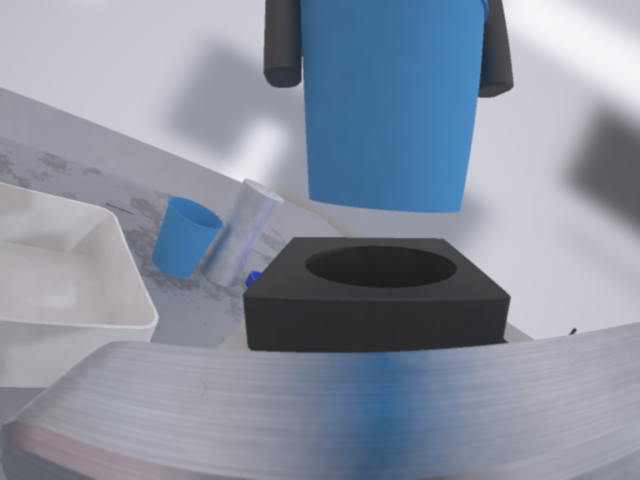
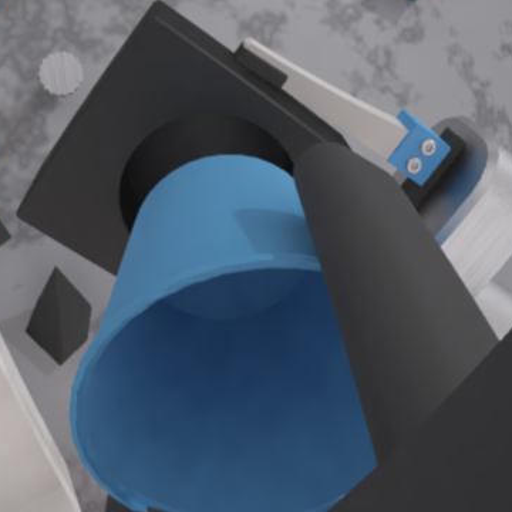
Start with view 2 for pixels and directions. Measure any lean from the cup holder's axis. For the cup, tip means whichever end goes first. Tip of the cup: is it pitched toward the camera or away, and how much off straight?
Away, 2.8°
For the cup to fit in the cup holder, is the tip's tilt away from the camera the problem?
Yes
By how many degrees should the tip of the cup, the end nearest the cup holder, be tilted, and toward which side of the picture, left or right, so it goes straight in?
2.0° to the right
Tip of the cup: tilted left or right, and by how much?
Left by 2.0°
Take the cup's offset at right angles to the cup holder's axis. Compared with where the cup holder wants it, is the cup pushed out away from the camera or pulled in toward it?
Pushed out
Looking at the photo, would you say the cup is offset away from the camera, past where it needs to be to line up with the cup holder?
Yes
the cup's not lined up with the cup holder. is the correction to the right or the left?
to the left
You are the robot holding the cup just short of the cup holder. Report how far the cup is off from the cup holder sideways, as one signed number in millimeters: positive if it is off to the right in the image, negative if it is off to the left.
+3.7 mm
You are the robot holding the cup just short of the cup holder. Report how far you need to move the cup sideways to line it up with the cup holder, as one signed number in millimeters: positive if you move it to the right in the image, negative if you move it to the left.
-3.7 mm
